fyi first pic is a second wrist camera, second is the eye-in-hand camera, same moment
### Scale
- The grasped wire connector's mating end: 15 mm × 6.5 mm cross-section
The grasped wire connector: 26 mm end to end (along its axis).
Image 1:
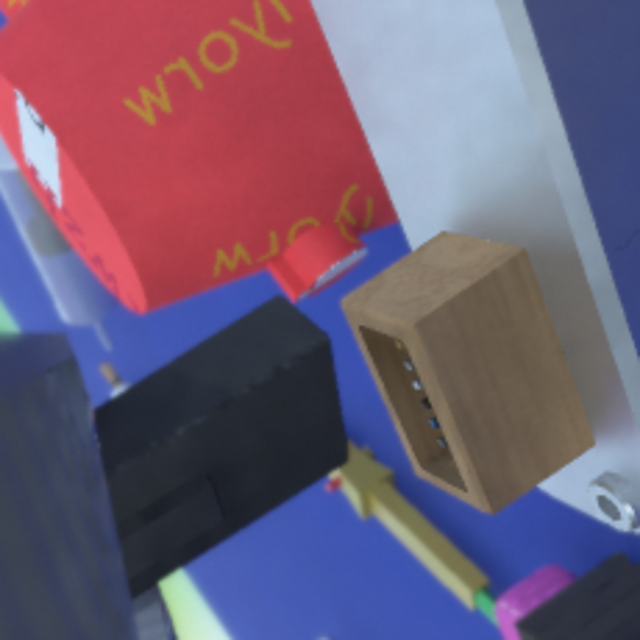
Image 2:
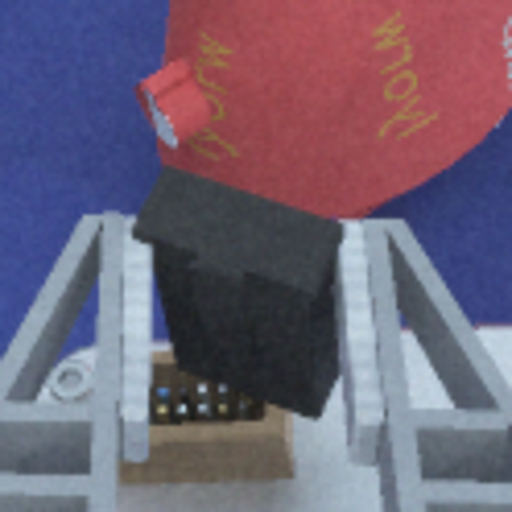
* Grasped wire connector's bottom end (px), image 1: [317, 379]
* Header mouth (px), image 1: [412, 409]
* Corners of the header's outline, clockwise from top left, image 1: [355, 323], [403, 340], [469, 494], [420, 468]
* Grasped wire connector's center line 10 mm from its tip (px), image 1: [208, 448]
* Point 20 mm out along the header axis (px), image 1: [209, 547]
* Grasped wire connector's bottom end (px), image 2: [259, 367]
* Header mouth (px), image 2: [190, 392]
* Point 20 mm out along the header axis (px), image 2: [160, 297]
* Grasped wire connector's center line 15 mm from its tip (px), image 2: [246, 292]
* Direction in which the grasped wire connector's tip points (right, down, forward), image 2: [0.12, 0.56, 0.82]
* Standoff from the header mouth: 6.4 mm
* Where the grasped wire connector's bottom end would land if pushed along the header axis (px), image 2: [265, 396]
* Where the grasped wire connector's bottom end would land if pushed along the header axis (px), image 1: [384, 334]
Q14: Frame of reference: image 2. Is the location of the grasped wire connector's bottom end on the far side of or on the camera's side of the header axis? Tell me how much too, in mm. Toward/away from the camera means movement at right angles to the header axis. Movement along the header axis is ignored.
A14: 2.6 mm to the camera's side
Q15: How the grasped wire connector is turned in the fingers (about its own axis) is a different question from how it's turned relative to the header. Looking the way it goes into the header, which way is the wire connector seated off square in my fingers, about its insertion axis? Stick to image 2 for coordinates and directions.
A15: Clockwise
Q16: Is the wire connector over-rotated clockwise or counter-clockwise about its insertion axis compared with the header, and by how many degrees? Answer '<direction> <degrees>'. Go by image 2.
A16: clockwise 24
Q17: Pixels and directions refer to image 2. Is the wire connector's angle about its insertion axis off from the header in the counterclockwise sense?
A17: No.
